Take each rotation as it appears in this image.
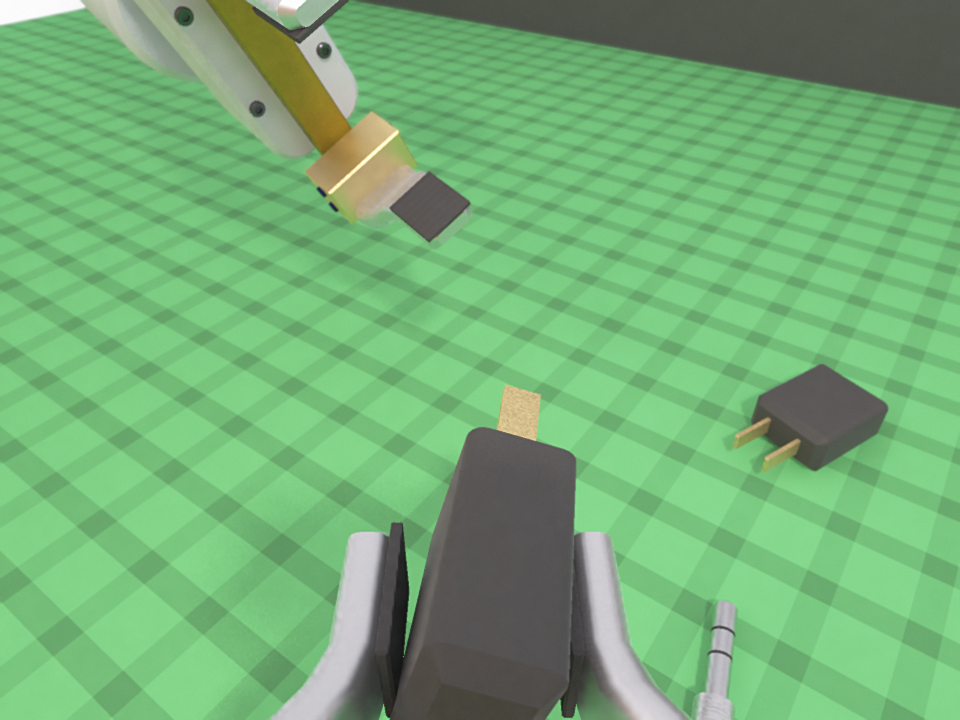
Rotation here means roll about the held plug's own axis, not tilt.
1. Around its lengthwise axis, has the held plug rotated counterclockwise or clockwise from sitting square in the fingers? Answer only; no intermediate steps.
Clockwise
